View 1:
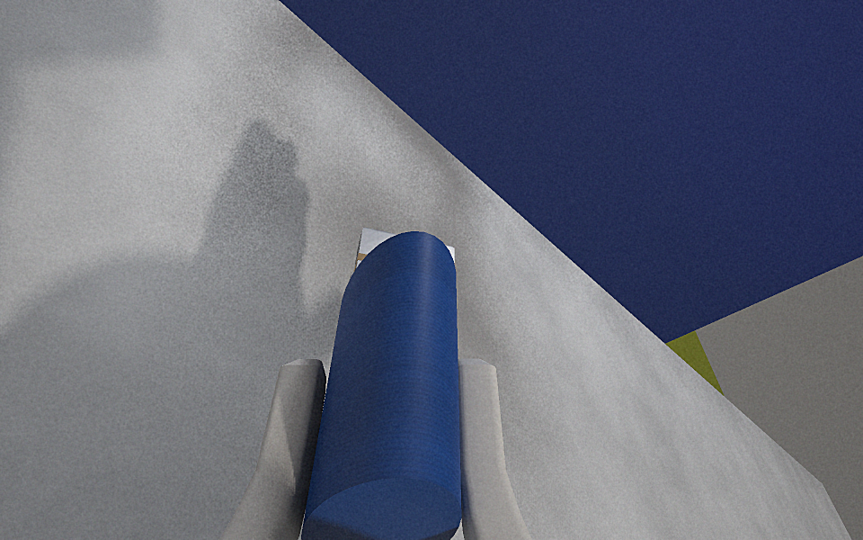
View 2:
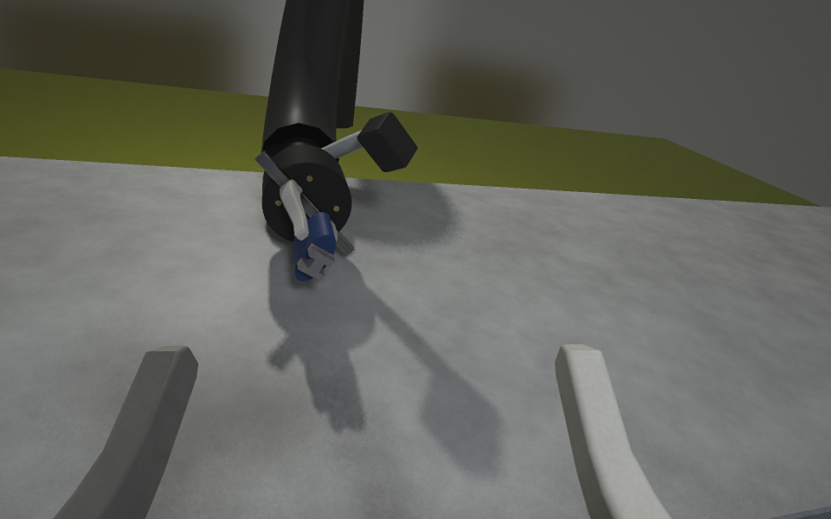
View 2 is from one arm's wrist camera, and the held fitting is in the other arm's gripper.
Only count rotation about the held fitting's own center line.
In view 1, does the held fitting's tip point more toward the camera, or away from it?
away
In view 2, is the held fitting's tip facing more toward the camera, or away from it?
toward
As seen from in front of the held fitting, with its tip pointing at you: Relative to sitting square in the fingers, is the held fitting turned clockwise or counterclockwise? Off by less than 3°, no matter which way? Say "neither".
counterclockwise
